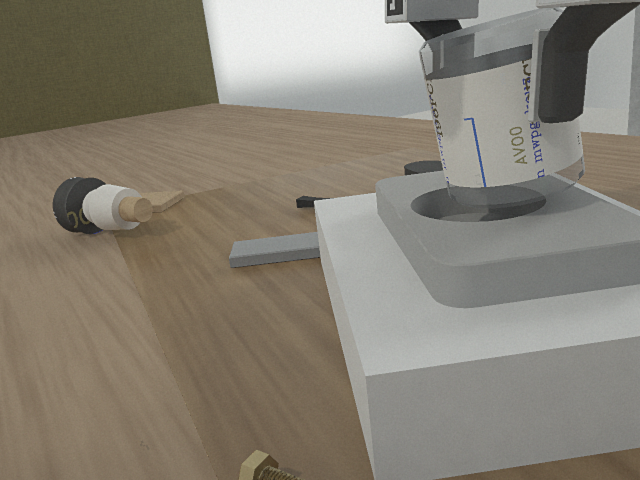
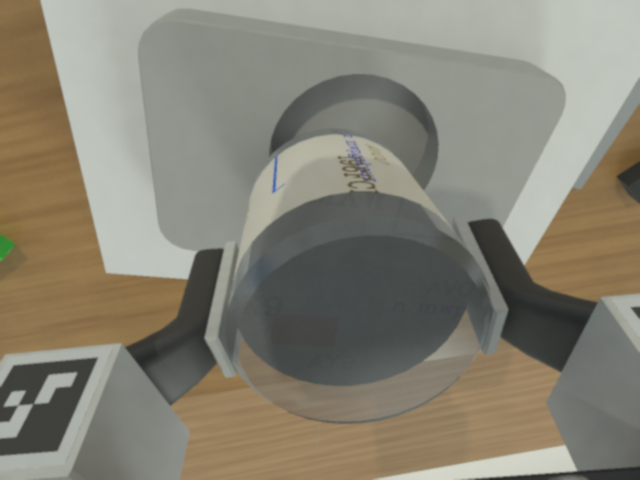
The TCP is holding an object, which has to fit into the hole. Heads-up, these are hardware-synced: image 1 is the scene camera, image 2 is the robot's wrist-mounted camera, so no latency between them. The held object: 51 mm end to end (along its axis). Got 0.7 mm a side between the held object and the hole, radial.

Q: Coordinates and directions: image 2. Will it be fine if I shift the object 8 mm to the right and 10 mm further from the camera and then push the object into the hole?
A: Not yet. That move goes the wrong way. Swing the object's rear end 3° to the left and 9° further from the camera, pivoting on its leading end. Shift the object 8 mm to the right and 10 mm nearer to the camera. Then push it straight in.

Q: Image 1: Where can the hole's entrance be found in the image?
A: (476, 201)

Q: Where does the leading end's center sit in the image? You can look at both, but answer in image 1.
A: (514, 185)

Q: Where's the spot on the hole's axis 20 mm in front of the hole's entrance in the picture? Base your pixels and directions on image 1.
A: (474, 142)

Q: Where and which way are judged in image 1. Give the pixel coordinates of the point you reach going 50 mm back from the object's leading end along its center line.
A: (488, 29)

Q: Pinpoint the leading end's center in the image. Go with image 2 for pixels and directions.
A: (331, 206)

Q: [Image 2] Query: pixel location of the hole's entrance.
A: (353, 161)

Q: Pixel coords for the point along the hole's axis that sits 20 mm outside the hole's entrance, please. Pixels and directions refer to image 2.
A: (363, 203)

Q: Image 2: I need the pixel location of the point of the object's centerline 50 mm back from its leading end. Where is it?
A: (361, 338)

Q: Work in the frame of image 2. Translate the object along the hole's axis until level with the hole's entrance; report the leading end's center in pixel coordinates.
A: (330, 197)

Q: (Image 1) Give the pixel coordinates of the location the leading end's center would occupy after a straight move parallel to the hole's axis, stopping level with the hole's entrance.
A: (514, 199)
